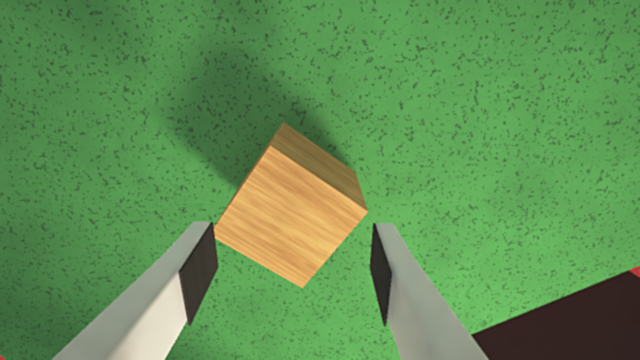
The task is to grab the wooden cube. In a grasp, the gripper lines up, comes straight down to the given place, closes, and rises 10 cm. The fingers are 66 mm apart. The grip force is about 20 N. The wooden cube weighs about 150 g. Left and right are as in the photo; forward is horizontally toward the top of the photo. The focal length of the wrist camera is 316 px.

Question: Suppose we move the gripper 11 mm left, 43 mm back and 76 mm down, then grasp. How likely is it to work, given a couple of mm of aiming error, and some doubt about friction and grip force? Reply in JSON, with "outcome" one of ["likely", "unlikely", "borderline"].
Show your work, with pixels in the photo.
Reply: Open fingertips: (240, 237) and (335, 238)
Their height above the table: 23 mm
Way in: clear.
The fingers overlap it by 40 mm from their tips.
They meet a corner or a slope.
That's too steep for friction to hold.
Answer: {"outcome": "unlikely"}
